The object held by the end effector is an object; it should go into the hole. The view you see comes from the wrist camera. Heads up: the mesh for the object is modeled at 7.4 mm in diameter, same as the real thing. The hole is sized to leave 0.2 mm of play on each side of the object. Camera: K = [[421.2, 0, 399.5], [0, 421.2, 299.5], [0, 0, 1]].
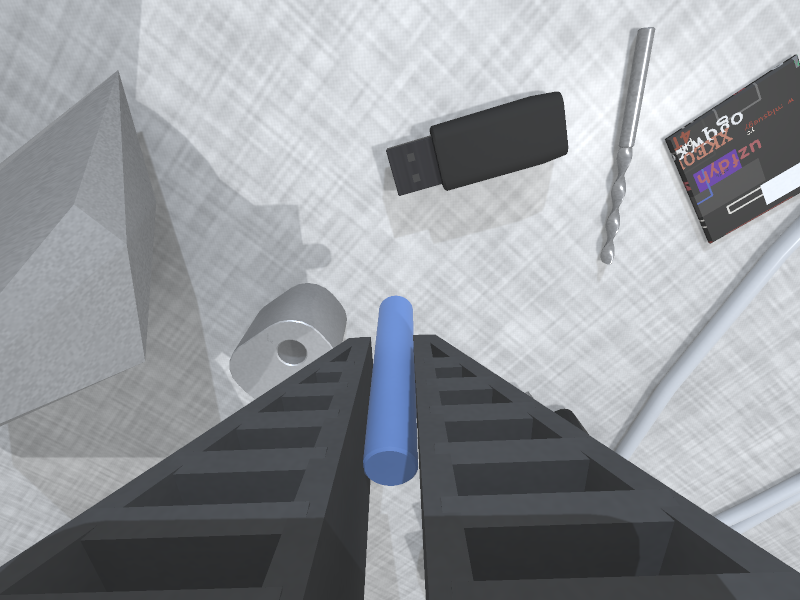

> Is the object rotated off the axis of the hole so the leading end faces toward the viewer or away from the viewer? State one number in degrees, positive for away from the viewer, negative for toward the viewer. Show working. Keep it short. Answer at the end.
Leading end at (396, 309)
30 mm back along its center line: (392, 404)
If it were straight, that would be at (395, 398)
The difference has a component of 6.7 px away from the viewer
At about 5.15 px/mm, that's 6.7 / 5.15 = 1.3 mm
Its tail end leans asin(1.3 / 30) = 2° that way, so its leading end points toward the viewer
Final answer: -2
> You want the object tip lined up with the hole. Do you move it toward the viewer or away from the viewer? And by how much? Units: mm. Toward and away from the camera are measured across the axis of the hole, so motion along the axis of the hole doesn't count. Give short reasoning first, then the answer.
Leading end at (396, 309), hole at (291, 353)
Gap along the axis ≈ 12.6 mm
Pushed straight in, it lands at (396, 286)
Its miss has a component of 88.9 px toward the viewer
Scale that way ≈ 3.39 px/mm
Offset = 88.9 / 3.39 = 26.2 mm
Final answer: away, 26.2 mm
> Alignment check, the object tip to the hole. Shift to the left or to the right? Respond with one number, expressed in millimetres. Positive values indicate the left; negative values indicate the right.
21.8
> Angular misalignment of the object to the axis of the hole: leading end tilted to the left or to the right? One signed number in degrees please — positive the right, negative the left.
0
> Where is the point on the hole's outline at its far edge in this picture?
(289, 364)
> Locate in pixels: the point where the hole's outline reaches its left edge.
(277, 349)
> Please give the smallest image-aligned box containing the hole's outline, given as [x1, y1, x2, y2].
[277, 340, 306, 365]
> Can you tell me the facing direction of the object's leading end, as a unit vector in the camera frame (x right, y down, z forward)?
[0.01, -0.48, 0.88]
